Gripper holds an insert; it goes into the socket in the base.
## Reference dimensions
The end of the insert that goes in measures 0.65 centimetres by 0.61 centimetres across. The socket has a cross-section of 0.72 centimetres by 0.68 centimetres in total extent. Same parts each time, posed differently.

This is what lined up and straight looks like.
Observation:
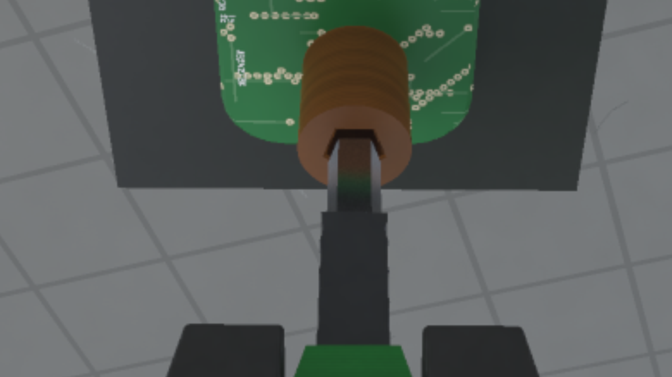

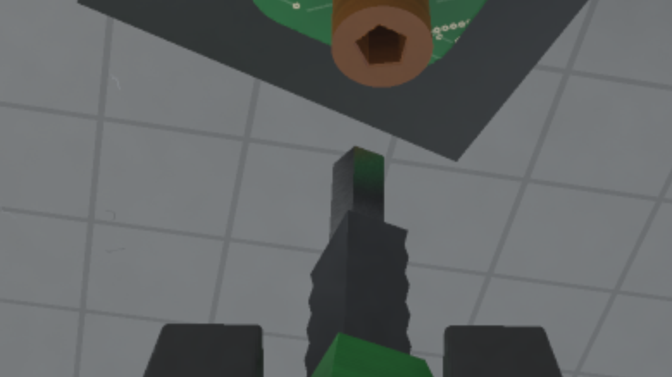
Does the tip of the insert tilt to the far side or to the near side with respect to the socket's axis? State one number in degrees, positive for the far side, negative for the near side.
2.6
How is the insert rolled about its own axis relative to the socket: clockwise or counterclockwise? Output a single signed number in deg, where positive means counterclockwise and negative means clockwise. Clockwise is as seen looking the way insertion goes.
5.3
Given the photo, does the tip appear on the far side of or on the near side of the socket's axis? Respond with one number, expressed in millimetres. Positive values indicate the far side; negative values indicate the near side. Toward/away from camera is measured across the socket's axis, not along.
1.1

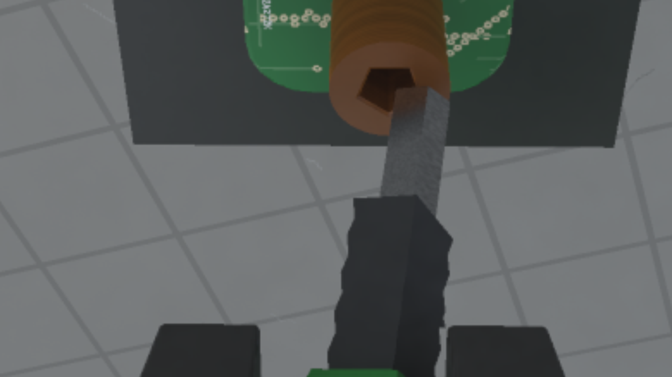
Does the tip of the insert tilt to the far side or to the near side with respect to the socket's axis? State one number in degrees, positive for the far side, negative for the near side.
-19.3
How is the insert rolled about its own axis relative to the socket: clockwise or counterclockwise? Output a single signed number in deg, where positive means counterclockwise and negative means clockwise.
23.2

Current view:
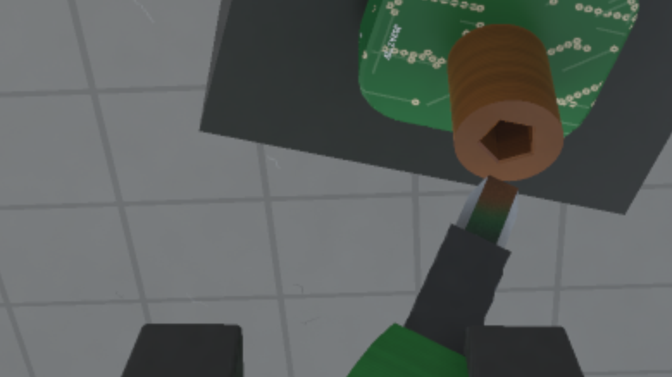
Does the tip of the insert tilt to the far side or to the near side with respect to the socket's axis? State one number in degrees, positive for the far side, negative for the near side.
12.7
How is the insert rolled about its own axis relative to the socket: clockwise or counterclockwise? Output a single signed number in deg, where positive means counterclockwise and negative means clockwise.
-0.2
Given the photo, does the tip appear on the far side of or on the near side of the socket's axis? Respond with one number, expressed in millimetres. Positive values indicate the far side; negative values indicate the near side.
0.7

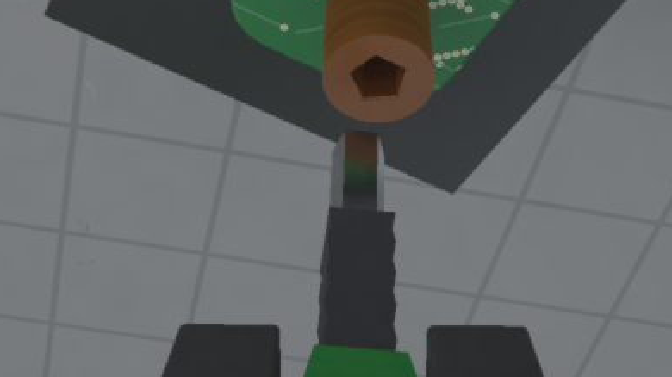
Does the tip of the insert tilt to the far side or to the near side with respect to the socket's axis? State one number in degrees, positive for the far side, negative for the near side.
-2.4
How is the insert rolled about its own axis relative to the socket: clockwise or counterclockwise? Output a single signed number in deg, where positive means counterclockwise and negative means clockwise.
24.2
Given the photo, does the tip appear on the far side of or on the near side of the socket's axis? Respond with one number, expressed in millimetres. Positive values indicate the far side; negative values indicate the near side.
4.1

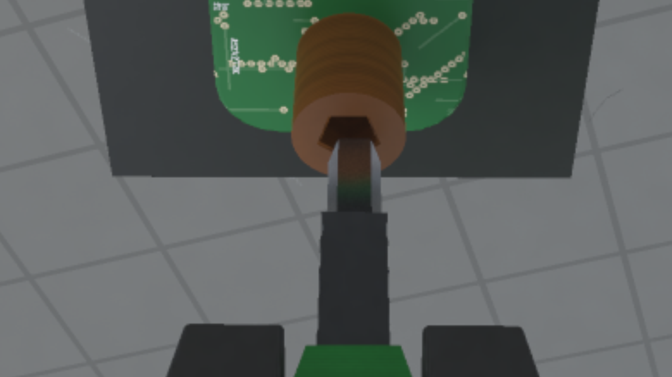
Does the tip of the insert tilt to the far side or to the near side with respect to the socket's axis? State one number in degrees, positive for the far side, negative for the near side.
0.5
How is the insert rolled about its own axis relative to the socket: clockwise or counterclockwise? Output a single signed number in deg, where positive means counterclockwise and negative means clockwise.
0.0
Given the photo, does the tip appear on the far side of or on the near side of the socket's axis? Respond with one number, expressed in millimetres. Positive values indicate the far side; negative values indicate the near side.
1.3

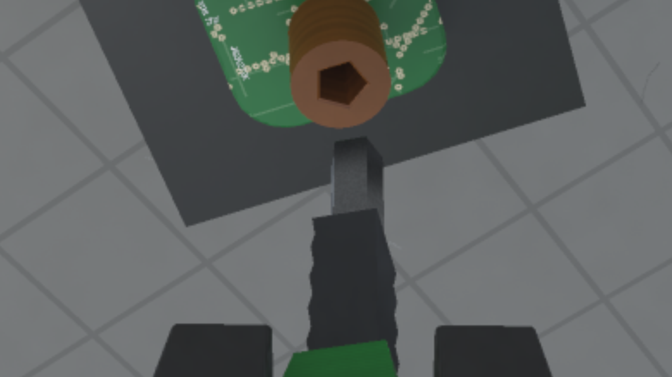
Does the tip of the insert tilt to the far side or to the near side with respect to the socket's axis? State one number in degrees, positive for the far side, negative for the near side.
-9.1
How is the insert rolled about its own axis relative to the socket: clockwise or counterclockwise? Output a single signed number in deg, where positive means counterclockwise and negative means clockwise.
-4.4
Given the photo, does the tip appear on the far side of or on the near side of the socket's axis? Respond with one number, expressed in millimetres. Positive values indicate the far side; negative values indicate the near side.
-2.7

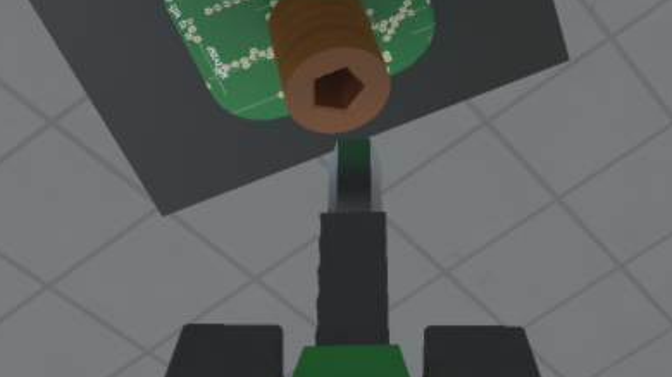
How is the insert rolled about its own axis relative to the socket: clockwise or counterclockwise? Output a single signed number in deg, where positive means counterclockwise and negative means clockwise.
-16.1
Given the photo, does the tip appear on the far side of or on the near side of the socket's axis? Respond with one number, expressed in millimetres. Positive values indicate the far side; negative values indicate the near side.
0.1
